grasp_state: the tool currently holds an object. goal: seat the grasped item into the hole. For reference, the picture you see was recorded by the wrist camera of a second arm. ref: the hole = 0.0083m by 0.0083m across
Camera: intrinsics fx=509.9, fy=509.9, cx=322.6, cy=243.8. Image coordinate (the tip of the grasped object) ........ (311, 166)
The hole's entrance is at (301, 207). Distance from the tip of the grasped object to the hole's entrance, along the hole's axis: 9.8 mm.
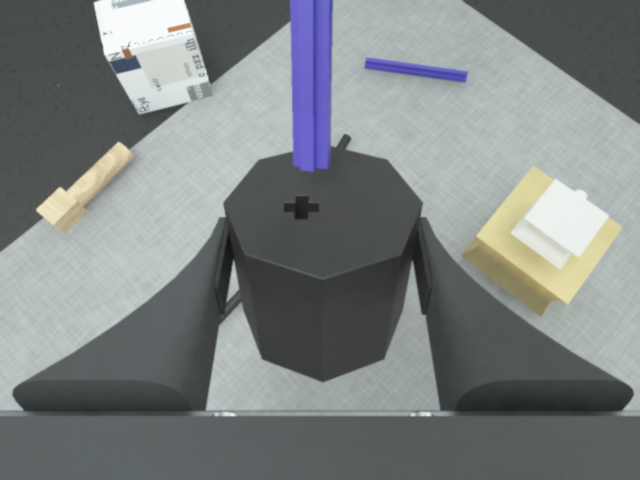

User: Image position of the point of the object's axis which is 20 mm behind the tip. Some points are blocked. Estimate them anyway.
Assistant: (311, 76)

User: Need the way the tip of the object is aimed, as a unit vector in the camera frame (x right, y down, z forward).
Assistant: [-0.01, 0.90, 0.44]

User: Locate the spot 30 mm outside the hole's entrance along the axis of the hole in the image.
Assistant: (296, 94)

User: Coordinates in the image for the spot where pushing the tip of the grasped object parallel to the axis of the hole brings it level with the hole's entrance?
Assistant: (312, 198)

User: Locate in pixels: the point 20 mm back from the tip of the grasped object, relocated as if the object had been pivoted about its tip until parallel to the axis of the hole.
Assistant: (310, 87)

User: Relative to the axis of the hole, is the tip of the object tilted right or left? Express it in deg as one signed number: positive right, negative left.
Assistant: -1

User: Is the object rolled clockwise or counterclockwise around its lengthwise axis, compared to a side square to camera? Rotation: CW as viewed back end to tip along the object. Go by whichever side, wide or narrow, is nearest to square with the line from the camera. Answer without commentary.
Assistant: Clockwise

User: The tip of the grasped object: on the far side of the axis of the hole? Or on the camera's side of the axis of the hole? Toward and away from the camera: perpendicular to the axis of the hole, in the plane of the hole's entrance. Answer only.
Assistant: Far side

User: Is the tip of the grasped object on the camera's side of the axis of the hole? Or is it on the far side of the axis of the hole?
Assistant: Far side

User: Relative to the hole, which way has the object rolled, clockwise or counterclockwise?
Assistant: Clockwise

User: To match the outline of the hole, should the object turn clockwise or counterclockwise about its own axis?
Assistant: Counterclockwise

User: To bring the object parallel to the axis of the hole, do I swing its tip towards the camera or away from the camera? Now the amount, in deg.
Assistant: 20° away

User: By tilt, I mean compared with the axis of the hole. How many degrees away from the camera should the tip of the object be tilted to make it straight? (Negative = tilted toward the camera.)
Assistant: 20°
